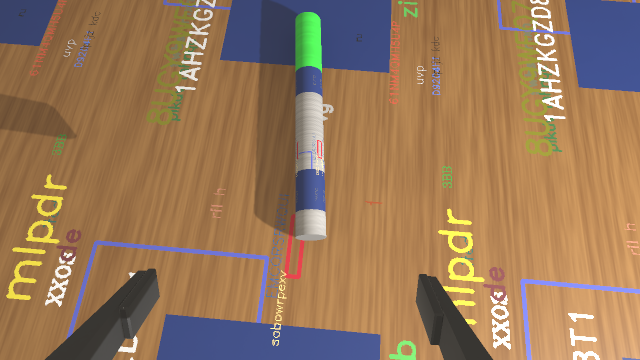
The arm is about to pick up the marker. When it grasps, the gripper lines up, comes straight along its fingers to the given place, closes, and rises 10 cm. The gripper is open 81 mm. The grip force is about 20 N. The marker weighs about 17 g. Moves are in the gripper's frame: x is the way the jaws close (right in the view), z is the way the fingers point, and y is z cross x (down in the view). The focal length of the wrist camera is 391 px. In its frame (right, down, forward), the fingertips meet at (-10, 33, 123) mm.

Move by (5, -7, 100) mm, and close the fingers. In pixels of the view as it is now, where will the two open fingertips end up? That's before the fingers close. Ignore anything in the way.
(238, 163) and (385, 166)

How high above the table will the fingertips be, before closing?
10 mm

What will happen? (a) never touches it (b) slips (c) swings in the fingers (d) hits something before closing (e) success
e
